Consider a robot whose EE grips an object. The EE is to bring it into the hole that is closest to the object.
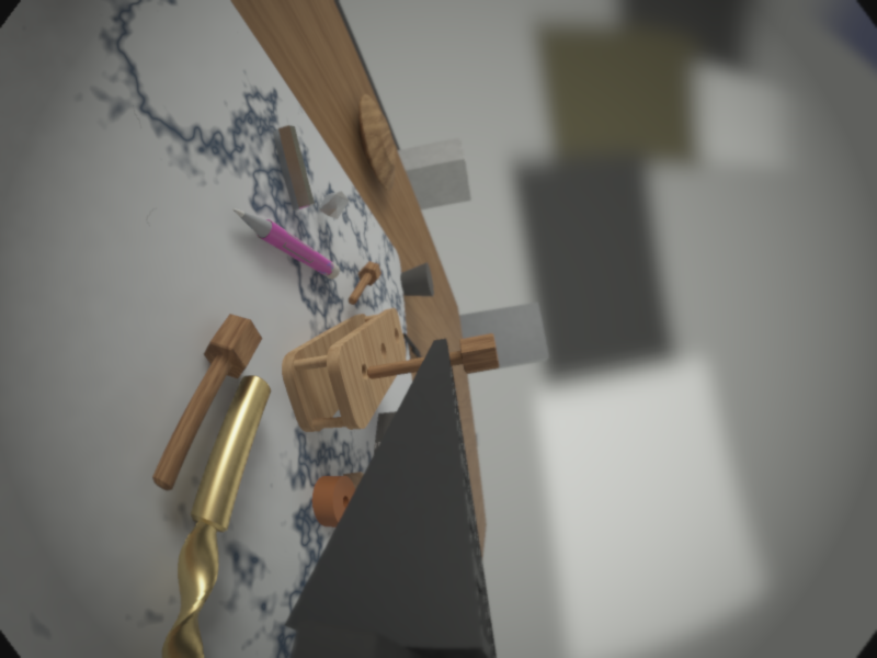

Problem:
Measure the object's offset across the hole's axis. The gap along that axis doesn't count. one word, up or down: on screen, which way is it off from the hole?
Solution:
down
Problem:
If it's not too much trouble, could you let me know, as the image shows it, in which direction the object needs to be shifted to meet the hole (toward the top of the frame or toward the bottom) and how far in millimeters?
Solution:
Toward the top of the frame, 0.9 mm
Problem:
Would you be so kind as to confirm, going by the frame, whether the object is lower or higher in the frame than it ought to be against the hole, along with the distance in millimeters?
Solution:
Lower, 0.9 mm
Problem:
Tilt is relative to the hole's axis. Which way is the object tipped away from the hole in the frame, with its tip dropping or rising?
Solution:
dropping
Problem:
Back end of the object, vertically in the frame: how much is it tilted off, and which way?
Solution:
2°, up
